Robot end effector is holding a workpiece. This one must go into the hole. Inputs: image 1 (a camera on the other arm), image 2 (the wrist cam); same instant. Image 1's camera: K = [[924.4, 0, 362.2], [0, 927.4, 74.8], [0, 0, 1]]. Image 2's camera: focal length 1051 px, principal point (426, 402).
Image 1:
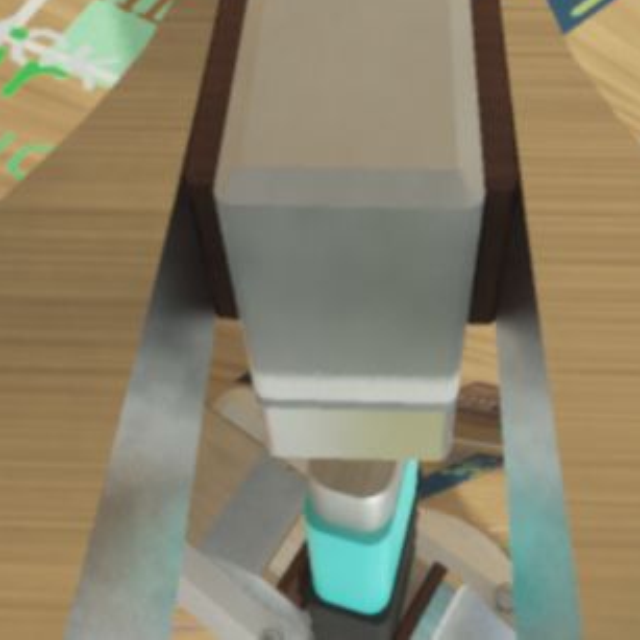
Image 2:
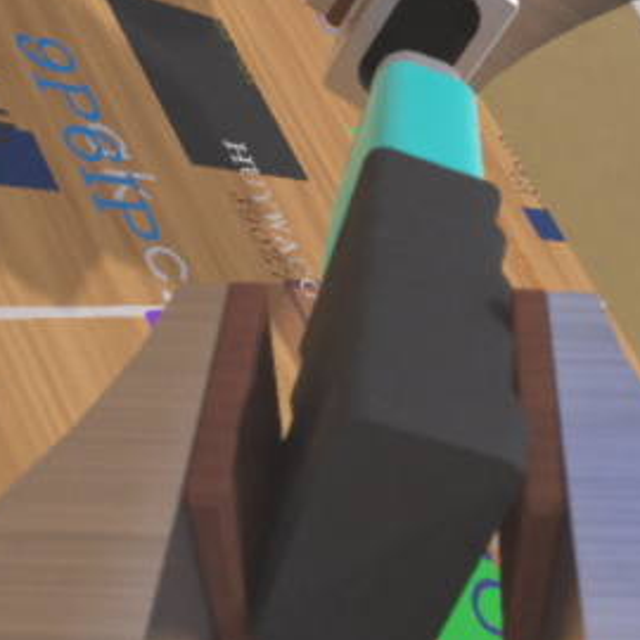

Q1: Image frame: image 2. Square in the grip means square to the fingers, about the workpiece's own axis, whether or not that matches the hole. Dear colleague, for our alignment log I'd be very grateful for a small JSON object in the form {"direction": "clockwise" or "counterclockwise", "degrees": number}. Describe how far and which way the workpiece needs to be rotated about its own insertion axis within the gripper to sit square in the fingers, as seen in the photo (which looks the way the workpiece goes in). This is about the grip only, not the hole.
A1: {"direction": "counterclockwise", "degrees": 19}
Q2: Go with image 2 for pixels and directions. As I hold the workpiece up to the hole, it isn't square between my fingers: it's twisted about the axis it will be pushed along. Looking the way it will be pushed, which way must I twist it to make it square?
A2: Counterclockwise
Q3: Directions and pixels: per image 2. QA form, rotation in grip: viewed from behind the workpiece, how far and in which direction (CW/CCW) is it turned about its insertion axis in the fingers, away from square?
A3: 19° CW
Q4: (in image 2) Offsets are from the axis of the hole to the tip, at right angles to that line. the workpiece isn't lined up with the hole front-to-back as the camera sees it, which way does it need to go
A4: forward, toward the camera
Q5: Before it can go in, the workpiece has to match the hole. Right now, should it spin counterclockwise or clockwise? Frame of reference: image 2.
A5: clockwise
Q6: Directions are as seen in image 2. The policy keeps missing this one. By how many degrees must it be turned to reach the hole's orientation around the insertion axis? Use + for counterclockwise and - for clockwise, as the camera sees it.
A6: -14°
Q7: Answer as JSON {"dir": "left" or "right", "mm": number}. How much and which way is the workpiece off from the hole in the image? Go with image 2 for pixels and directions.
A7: {"dir": "left", "mm": 1}
